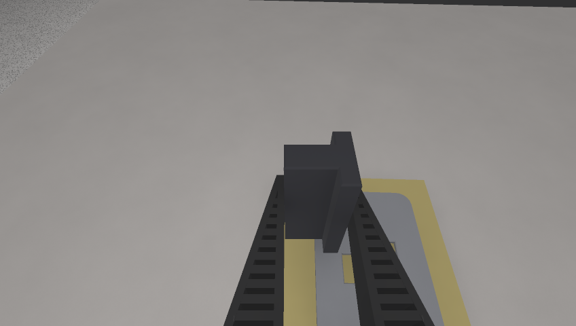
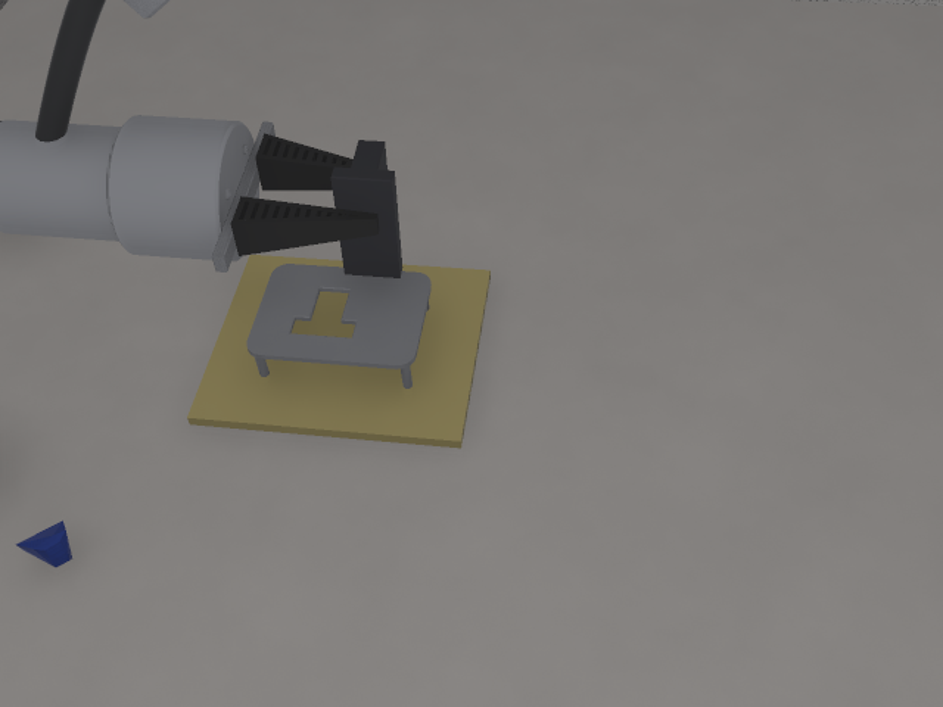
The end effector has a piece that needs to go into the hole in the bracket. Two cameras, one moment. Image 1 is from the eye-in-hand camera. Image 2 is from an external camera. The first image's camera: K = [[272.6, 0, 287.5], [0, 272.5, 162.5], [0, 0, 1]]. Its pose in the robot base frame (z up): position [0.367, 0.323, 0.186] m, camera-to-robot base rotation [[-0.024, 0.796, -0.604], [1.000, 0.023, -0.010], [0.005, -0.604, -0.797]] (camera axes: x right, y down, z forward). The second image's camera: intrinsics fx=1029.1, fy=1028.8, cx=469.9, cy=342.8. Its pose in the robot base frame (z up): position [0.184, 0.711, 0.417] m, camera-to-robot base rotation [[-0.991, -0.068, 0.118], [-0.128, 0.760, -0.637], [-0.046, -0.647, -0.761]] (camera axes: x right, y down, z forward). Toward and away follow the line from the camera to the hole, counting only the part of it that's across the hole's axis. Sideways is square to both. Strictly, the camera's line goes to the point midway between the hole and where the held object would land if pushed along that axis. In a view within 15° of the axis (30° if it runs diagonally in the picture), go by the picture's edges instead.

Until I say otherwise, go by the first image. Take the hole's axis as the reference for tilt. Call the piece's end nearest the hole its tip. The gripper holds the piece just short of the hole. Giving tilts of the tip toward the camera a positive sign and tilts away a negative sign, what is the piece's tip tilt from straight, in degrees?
+2°

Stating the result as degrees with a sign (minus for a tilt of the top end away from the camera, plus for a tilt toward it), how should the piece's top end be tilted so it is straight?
+2°

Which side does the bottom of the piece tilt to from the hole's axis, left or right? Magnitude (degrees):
right, 1°

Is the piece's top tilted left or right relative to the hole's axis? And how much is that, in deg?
left, 1°

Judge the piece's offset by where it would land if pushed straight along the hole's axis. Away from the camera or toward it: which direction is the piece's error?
Away from the camera.

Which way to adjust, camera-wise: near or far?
Near.
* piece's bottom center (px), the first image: (309, 229)
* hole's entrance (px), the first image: (372, 268)
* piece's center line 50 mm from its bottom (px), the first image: (316, 179)
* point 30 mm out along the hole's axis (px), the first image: (388, 249)
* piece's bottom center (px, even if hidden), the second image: (377, 257)
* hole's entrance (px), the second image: (327, 311)
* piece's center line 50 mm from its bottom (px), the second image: (369, 185)
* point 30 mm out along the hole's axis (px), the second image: (318, 270)
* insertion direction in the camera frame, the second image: [0.05, 0.65, 0.76]
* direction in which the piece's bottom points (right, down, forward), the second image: [0.01, 0.65, 0.76]
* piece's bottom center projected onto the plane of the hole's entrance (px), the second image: (378, 265)
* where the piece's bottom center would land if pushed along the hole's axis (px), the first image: (309, 232)

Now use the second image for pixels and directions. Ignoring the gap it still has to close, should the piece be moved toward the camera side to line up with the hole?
Yes

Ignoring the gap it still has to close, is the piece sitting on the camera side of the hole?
No
